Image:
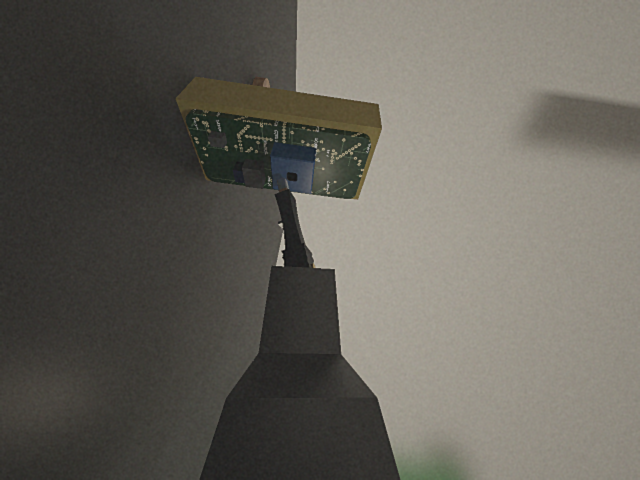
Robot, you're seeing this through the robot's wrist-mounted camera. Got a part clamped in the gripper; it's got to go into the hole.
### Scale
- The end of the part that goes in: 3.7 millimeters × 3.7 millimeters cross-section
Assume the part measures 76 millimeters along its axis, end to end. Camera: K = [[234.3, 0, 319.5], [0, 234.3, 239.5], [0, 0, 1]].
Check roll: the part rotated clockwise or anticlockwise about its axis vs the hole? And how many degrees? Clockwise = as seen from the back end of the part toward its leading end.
Can't tell exactly from this view: probably between 9° clockwise and 26° anticlockwise. I'd look again from closer, or from another side.
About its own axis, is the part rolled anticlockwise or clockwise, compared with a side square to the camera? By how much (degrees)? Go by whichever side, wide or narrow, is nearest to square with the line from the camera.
Hard to tell from this view: probably between 5° anticlockwise and 40° anticlockwise. A closer look or another angle would help.
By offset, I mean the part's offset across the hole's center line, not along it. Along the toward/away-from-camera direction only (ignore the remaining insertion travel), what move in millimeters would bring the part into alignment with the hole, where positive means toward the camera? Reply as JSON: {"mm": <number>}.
{"mm": 1.1}
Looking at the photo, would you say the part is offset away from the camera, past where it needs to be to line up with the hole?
Yes
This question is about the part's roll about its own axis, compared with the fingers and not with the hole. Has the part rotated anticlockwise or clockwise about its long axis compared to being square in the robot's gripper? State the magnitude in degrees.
Unclear from this view: probably between 3° clockwise and 31° anticlockwise. I'd look again from closer, or from another side.
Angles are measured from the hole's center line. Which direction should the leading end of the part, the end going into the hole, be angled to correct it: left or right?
right
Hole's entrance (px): (292, 176)
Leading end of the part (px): (282, 181)
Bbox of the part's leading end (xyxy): [276, 176, 287, 185]
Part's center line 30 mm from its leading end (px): (295, 243)
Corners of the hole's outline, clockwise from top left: (287, 172), (297, 173), (296, 181), (287, 180)
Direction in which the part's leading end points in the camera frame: [-0.23, -0.85, 0.47]
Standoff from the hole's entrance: 2.9 mm
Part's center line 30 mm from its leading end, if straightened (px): (267, 240)
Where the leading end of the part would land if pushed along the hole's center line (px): (283, 176)
